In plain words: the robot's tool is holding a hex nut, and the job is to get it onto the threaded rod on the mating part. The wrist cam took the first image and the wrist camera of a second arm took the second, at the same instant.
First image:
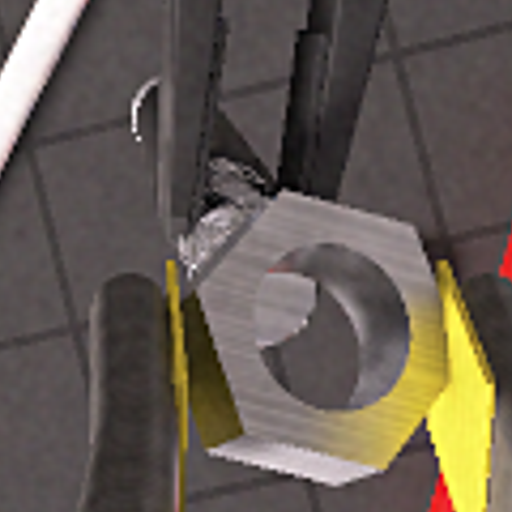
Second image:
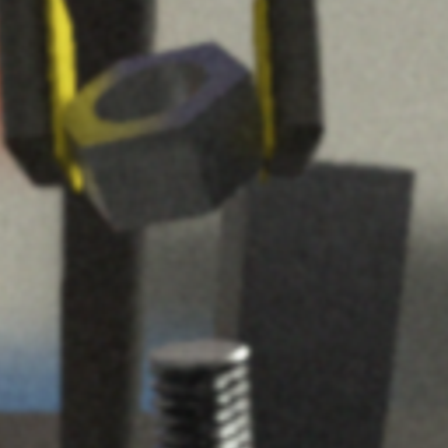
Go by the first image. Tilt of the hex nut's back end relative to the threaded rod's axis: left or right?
right
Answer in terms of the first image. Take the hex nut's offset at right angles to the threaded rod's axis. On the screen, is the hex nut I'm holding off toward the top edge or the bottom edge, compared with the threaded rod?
bottom
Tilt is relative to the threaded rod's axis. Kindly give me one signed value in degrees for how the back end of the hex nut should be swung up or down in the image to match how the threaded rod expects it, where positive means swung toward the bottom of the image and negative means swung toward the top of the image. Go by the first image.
+22.3°
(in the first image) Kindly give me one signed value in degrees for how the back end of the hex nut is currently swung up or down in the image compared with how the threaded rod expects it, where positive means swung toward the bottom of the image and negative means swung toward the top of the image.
-22.3°
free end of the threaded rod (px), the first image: [257, 285]
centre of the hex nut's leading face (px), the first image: [286, 350]
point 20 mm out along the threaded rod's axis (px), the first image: [285, 342]
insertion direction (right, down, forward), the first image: [0.00, 0.01, 1.00]
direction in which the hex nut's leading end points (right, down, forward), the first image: [-0.25, 0.39, 0.89]
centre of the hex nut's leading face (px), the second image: [180, 178]
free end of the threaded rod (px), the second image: [196, 350]
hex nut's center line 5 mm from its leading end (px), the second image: [162, 128]
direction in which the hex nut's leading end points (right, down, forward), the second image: [0.26, 0.69, 0.67]
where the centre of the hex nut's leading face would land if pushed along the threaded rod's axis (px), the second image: [191, 347]
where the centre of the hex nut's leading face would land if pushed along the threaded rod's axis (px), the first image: [264, 304]
